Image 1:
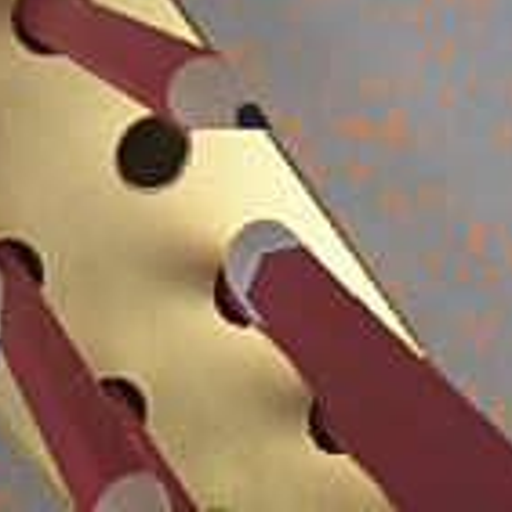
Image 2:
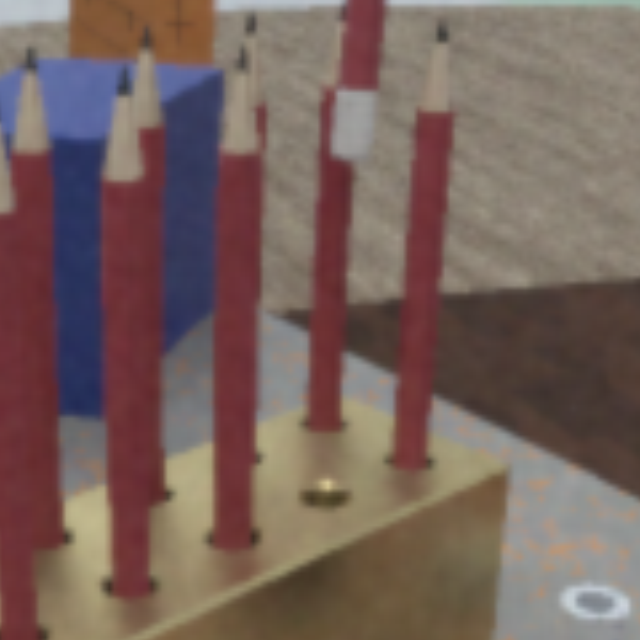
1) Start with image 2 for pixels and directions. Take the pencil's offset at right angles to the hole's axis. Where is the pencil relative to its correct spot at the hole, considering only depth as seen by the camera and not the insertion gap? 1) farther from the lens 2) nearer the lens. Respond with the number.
1
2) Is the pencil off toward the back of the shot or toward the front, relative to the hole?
Toward the back
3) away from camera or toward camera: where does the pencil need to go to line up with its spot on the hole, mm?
toward camera, 7.1 mm
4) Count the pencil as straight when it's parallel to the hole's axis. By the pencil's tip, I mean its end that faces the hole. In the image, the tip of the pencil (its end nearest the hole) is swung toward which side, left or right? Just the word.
left
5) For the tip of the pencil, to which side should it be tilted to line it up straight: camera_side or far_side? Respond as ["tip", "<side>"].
["tip", "far_side"]
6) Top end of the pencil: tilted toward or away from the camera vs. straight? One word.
away
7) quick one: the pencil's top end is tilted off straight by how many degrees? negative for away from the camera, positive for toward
-9°
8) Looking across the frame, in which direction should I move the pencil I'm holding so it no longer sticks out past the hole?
To the left.
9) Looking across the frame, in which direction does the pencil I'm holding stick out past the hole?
To the right.
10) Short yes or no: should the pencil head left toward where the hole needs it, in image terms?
Yes
